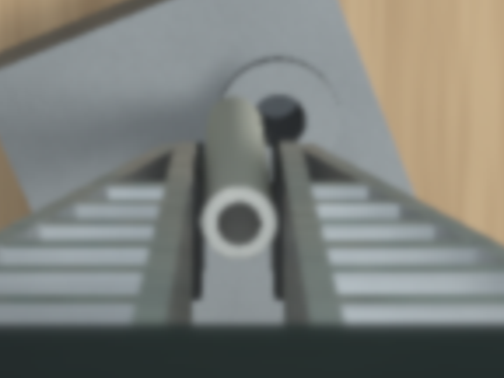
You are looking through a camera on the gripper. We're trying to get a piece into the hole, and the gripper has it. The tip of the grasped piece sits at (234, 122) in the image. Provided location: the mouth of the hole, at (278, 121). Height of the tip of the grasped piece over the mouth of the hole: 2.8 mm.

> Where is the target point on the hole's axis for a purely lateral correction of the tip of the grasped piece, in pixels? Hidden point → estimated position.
(279, 125)

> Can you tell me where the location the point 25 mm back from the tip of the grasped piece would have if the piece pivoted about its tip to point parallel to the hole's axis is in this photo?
(233, 163)

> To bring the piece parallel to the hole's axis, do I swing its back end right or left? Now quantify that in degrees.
0.6 degrees left

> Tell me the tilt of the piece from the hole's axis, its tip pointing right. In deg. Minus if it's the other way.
-0.6

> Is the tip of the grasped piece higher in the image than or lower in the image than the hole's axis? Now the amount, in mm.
0 mm

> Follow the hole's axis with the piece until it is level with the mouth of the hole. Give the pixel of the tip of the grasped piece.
(234, 118)

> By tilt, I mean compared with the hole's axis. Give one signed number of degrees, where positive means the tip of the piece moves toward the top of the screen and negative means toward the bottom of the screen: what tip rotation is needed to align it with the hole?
3.1

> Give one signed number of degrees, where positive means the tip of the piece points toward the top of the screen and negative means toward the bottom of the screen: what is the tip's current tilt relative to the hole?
-3.1

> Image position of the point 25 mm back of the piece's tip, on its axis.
(235, 153)

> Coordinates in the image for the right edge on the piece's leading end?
(260, 122)

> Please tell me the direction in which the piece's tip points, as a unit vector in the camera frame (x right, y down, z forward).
[-0.01, -0.19, 0.98]

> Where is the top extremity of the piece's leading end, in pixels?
(234, 96)

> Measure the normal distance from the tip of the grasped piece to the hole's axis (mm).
6
